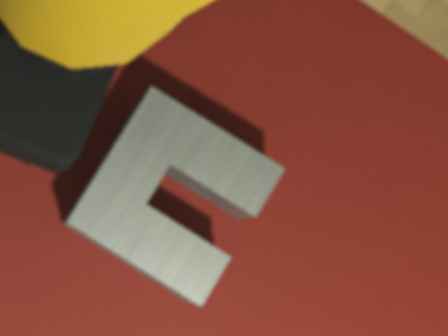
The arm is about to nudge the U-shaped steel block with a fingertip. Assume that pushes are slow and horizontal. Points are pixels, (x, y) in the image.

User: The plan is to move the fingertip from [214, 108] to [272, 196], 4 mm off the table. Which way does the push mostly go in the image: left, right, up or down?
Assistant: down

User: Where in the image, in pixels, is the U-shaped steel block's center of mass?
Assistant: [164, 193]

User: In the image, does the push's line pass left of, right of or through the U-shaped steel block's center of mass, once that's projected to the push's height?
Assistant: Right of it

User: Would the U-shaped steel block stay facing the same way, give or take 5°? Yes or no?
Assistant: No
